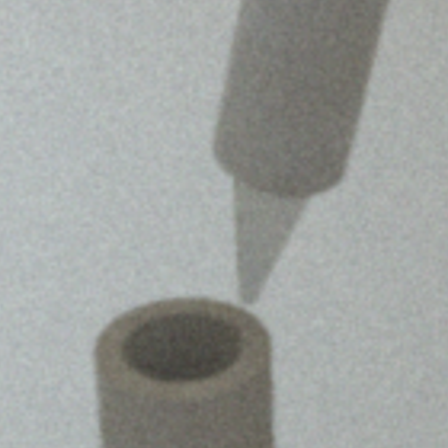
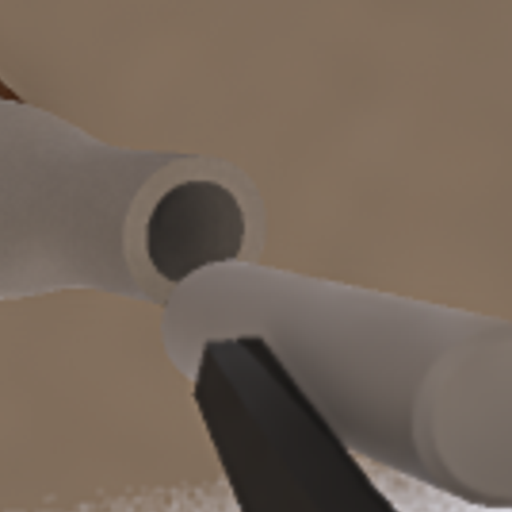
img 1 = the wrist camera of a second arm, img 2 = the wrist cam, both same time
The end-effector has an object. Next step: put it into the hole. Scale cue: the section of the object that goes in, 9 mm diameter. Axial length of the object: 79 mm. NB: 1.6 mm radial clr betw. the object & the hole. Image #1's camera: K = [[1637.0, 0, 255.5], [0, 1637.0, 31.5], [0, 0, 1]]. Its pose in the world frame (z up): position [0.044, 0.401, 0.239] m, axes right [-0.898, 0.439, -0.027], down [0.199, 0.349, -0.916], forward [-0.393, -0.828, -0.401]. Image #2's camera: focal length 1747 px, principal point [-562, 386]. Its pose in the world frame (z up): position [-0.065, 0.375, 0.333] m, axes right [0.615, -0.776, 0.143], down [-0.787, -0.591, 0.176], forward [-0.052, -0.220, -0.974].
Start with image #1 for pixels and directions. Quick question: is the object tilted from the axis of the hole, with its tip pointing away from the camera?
yes
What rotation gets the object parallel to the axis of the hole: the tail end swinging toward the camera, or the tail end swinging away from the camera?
away
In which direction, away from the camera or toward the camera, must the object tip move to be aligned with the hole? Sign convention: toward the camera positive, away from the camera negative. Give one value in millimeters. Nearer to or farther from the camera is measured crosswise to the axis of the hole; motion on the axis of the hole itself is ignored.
+5.7
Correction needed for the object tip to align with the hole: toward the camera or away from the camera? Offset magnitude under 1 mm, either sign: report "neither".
toward
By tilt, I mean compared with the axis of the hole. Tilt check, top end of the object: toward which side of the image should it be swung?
Left
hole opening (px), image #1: [182, 346]
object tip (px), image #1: [246, 299]
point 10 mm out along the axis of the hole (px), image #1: [178, 260]
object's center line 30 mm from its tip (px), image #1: [301, 57]
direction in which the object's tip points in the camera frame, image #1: [-0.17, 0.84, 0.51]
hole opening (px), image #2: [195, 233]
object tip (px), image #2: [171, 305]
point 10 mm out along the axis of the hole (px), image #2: [246, 241]
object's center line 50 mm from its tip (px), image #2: [350, 365]
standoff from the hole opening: 1.5 mm
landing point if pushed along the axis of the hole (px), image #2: [164, 304]
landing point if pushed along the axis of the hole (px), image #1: [247, 311]
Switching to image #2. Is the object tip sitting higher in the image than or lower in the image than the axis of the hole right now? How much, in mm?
lower, 8.7 mm
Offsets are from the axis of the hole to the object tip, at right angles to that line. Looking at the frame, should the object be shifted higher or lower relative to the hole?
Higher
